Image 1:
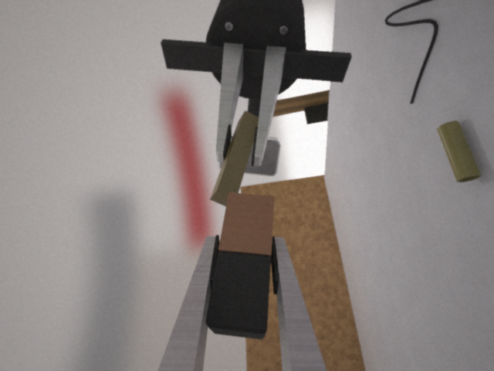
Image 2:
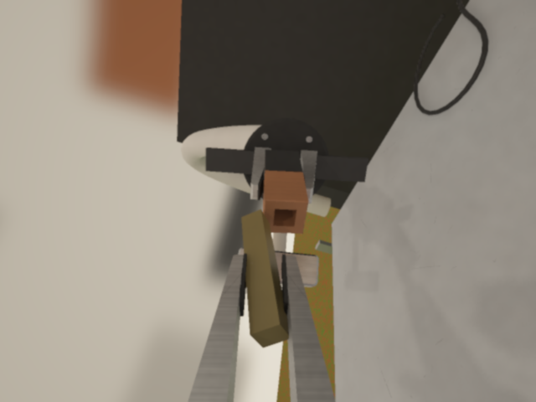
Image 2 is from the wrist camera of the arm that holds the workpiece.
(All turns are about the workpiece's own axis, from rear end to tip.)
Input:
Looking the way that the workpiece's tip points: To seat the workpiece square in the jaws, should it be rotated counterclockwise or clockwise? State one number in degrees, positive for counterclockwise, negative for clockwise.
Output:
-24

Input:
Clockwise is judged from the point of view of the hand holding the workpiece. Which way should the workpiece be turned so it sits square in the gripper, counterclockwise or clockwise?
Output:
clockwise

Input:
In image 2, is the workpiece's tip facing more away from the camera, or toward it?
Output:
away
